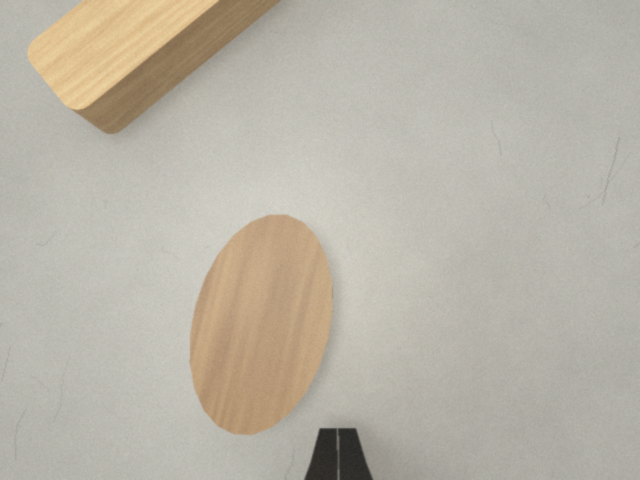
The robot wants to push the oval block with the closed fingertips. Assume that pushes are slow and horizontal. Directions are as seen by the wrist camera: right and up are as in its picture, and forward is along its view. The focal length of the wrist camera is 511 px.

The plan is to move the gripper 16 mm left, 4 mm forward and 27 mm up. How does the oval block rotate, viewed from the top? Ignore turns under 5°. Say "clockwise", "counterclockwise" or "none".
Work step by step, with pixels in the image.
The push goes from (338, 453) to (283, 356).
In the image, it goes mostly up.
The center of mass is at (264, 321).
The push's line passes through the center of mass.
Pushing up, through the center of mass, slides it with almost no turn.
Answer: none
